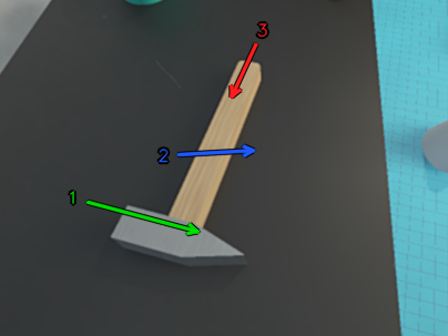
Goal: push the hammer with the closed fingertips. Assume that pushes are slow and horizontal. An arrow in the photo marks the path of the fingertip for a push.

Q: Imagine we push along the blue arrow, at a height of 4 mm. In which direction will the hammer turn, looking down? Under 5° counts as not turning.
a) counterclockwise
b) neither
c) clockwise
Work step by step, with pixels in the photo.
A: The push goes from (178, 154) to (253, 150).
In the photo, it goes mostly right.
The center of mass is at (178, 226). Projected to the push's height, it's at (181, 230).
The push's line passes above the center of mass.
Pushing right, above the center of mass, turns it clockwise.
Answer: c
